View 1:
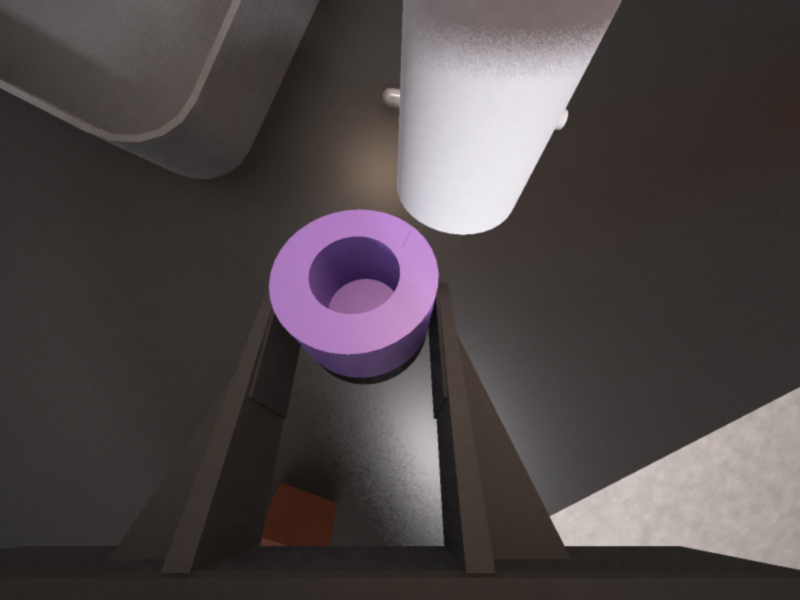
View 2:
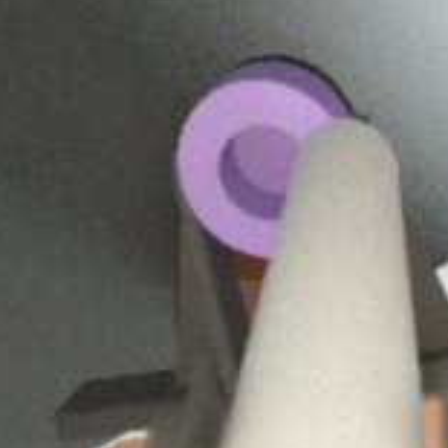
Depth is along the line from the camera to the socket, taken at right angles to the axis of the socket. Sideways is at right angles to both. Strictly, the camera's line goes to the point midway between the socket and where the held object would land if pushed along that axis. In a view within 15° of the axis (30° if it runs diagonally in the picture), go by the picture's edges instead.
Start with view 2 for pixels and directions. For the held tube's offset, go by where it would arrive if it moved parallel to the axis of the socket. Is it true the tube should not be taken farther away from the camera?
No
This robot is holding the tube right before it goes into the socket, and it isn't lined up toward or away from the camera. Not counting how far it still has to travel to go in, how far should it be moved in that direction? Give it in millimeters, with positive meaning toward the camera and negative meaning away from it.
-10.4 mm
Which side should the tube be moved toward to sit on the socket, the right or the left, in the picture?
left
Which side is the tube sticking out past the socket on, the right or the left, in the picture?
right
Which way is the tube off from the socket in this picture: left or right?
right
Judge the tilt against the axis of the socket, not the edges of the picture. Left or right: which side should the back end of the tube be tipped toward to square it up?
Left
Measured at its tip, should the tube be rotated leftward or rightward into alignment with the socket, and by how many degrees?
Rightward, 2°
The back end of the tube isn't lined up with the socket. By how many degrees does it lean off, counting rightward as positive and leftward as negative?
+2°
